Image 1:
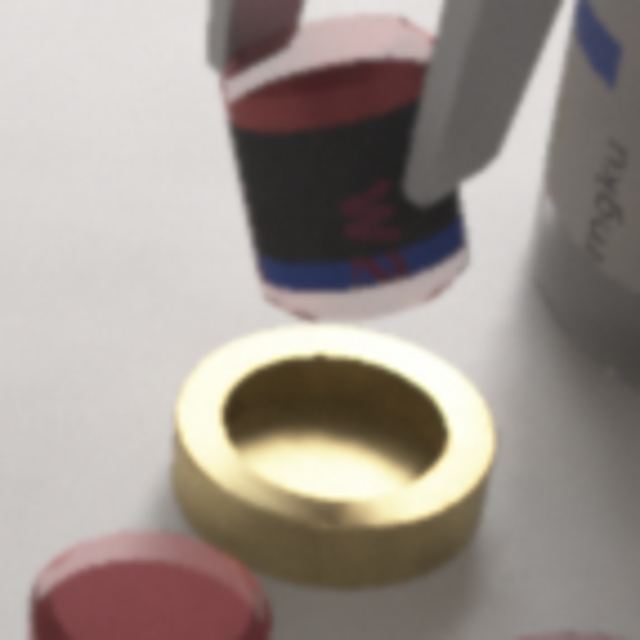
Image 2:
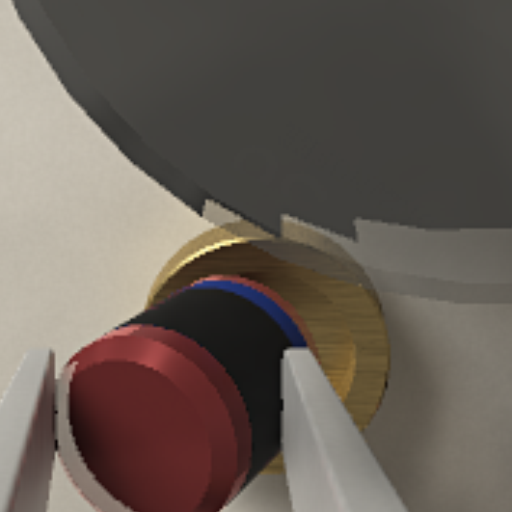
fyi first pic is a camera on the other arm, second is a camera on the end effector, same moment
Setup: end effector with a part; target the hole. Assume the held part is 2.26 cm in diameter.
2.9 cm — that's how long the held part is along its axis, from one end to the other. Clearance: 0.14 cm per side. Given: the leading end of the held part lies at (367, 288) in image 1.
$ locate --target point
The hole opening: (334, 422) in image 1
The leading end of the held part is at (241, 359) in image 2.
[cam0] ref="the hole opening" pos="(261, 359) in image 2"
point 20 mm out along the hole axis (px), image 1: (354, 279)
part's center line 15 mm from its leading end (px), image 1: (344, 161)
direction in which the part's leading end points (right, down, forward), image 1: [0.26, 0.90, 0.34]
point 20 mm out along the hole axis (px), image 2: (258, 421)
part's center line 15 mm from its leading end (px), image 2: (188, 400)
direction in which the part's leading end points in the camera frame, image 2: [0.48, -0.20, 0.86]
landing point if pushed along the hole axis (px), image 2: (245, 318)
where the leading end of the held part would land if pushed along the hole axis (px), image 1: (353, 390)

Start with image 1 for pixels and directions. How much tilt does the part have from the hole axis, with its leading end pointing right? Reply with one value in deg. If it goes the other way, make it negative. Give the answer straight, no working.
17

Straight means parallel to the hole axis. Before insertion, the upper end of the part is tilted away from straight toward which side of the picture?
Left

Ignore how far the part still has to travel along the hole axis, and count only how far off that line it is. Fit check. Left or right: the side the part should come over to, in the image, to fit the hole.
Left

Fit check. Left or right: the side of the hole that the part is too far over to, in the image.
Right

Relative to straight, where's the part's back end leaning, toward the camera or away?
It's leaning away from the camera.

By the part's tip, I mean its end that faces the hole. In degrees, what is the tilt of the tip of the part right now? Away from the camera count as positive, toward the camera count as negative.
-14°

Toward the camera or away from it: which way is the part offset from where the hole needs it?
Away

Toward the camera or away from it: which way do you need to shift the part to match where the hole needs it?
Toward
